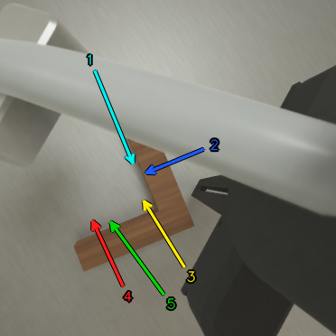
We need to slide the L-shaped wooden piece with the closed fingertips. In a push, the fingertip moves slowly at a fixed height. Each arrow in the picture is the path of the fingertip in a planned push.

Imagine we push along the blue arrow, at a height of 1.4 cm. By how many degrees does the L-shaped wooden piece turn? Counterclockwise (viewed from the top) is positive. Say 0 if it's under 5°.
12
